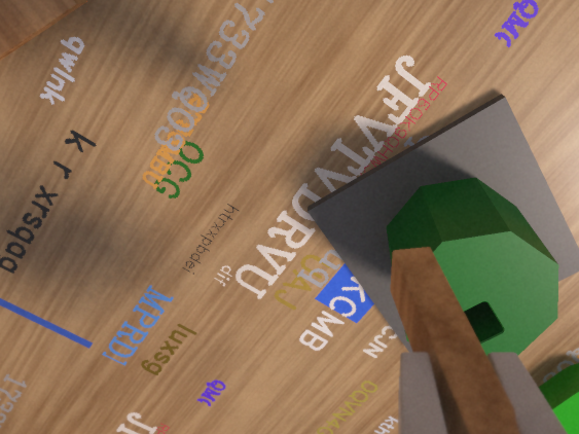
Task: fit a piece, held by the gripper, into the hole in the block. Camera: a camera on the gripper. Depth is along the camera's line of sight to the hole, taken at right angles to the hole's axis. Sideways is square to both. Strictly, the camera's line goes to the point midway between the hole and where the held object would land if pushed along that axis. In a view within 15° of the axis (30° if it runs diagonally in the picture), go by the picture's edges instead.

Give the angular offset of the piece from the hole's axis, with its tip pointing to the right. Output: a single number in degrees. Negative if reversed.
-5

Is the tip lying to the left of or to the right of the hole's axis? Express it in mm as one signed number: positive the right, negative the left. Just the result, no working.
-14.9

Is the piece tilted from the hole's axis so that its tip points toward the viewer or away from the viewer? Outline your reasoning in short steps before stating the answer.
Tip at (410, 269)
50 mm back along its center line: (475, 419)
If it were straight, that would be at (446, 405)
The difference has a component of 24.3 px away from the viewer
At about 3.73 px/mm, that's 24.3 / 3.73 = 6.5 mm
Its tail end leans asin(6.5 / 50) = 7° that way, so its tip points toward the viewer
Answer: toward

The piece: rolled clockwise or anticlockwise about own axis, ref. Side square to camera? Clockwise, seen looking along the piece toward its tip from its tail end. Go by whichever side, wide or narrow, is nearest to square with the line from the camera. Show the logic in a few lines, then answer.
Across its tip, its midline runs from (391, 271) to (428, 268)
Square to the camera, that would run from (392, 277) to (427, 262)
So it's rolled about 23° clockwise
Answer: clockwise

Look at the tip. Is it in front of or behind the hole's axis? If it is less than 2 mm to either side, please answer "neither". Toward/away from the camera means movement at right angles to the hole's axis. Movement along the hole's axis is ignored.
in front

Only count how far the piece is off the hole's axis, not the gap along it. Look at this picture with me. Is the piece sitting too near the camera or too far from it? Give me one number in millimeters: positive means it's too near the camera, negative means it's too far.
+52.6 mm

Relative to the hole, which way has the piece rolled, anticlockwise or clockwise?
clockwise

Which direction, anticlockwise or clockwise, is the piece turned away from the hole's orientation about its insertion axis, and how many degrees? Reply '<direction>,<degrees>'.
clockwise,31
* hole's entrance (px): (480, 323)
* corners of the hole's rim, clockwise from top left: (455, 316), (486, 300), (504, 331), (474, 345)
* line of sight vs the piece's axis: 40 degrees
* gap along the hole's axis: 33.1 mm
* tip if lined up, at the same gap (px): (507, 389)
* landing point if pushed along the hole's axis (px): (395, 216)
